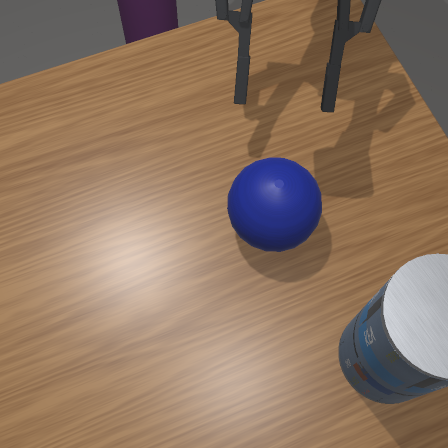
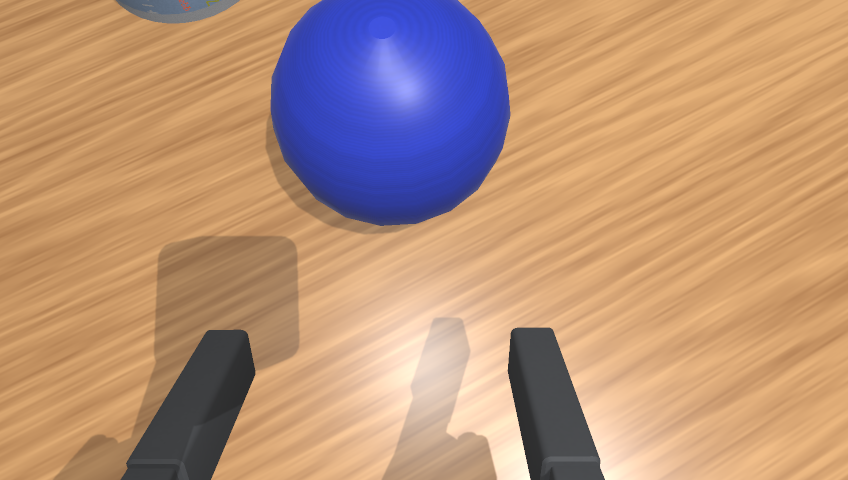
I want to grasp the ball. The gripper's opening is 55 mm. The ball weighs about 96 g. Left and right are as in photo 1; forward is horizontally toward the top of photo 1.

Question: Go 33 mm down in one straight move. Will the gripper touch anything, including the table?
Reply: No.
